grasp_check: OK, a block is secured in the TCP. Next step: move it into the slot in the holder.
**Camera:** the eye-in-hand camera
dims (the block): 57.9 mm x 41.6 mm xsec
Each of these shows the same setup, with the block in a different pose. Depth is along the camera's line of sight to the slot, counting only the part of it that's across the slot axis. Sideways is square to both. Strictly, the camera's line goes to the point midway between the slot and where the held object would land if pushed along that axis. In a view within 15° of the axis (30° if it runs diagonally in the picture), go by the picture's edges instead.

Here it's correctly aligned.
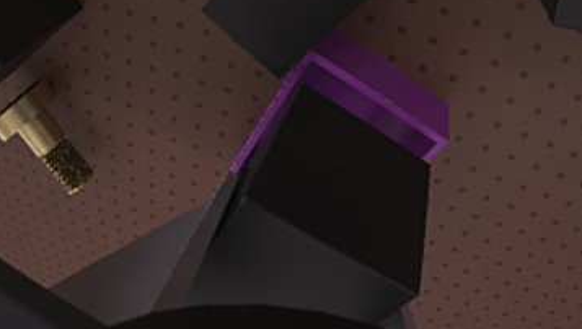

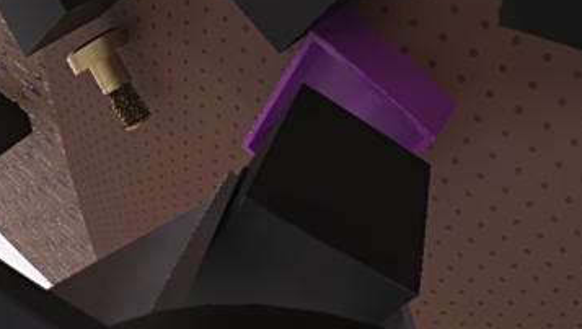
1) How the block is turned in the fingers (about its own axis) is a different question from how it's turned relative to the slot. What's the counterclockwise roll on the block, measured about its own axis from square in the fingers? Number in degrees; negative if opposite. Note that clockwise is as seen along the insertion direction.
0
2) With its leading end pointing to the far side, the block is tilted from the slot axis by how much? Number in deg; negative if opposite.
11

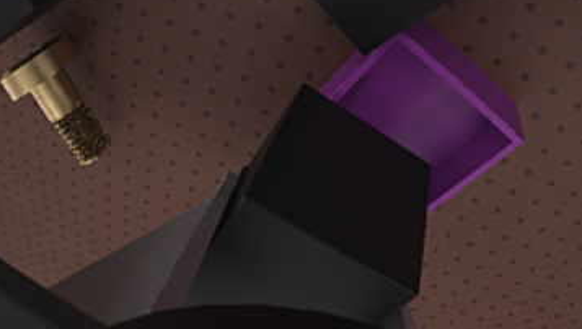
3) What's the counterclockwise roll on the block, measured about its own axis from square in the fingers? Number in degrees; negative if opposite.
0
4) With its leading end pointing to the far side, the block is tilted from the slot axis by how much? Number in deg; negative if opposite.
0
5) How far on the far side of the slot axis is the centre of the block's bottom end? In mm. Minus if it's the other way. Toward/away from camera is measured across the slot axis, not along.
13.3

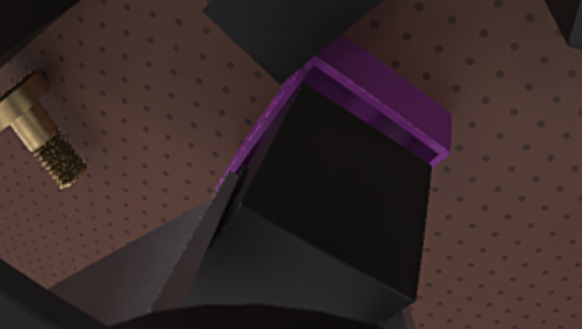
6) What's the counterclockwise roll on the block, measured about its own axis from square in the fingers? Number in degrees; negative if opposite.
0
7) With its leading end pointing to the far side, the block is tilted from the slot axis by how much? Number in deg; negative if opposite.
-1
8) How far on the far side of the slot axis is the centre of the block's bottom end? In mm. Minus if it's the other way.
-0.4

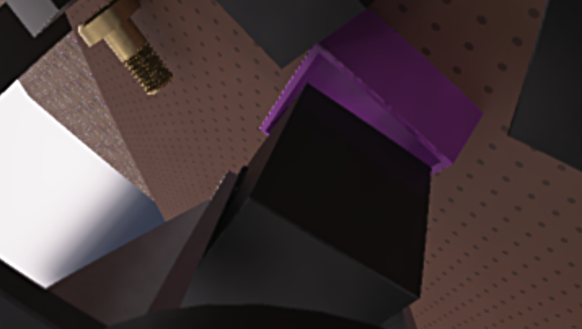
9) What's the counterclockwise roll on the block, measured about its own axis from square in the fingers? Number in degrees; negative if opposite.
-2
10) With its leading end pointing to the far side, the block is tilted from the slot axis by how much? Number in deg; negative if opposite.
26
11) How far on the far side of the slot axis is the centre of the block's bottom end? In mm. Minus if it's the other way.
0.2

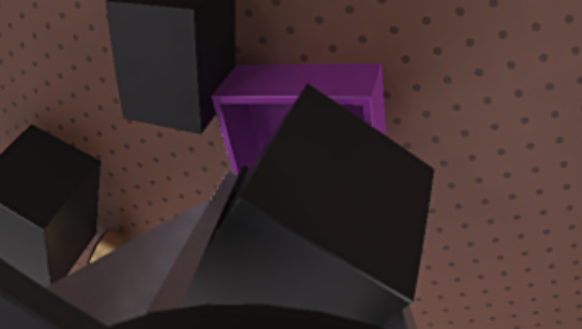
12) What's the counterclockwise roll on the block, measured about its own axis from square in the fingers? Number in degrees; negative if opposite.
0
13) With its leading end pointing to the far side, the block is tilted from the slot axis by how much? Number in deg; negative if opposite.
-1
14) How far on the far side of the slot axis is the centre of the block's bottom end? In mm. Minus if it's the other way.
-8.1

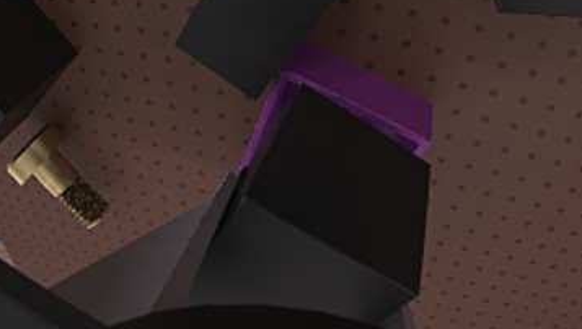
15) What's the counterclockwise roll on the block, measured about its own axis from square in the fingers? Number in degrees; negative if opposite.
0
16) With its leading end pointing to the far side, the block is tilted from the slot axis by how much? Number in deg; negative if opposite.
0
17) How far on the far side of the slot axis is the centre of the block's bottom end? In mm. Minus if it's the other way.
-6.4

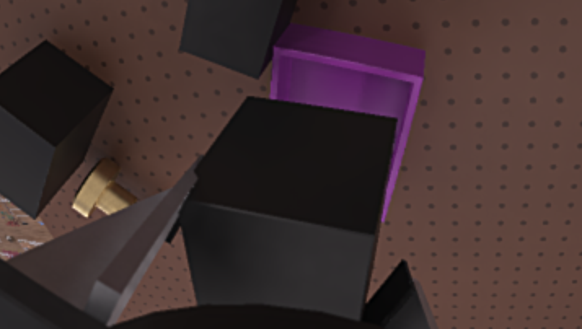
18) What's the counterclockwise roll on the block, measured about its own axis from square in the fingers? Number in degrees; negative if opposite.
29
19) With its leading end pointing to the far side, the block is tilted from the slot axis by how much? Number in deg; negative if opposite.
2
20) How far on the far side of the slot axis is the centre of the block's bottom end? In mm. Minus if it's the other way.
-2.8
